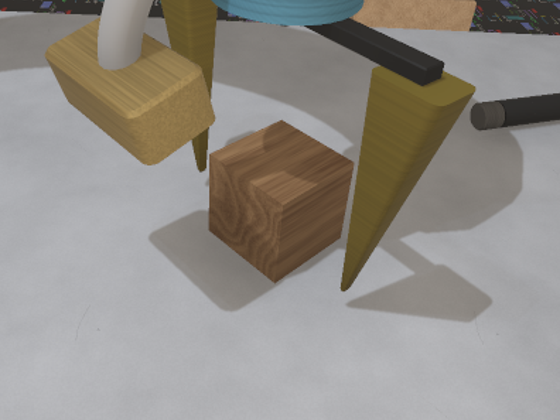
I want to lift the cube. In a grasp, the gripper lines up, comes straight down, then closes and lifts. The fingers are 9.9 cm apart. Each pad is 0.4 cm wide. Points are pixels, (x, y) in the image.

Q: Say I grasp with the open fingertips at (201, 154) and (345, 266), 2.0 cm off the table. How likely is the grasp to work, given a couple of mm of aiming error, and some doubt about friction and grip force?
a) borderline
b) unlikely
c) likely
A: c
